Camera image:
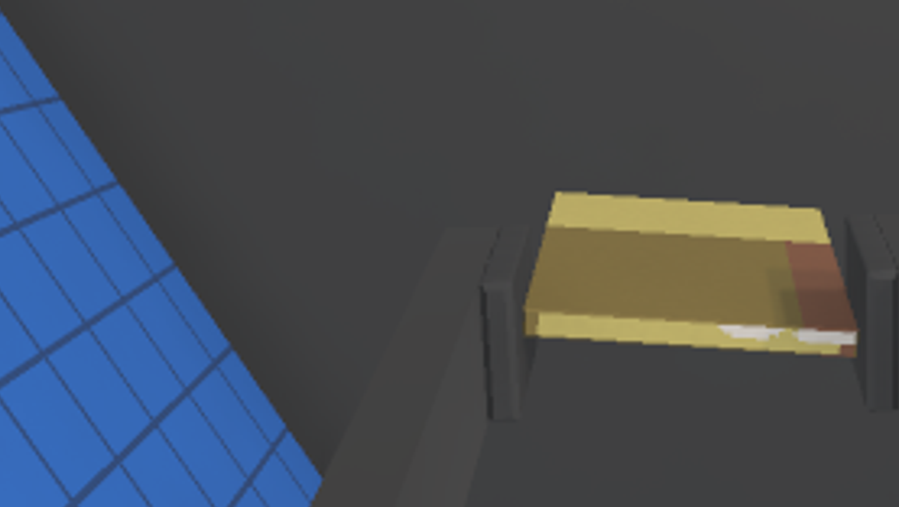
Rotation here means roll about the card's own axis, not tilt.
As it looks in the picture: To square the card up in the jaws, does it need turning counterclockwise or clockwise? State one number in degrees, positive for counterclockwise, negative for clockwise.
6
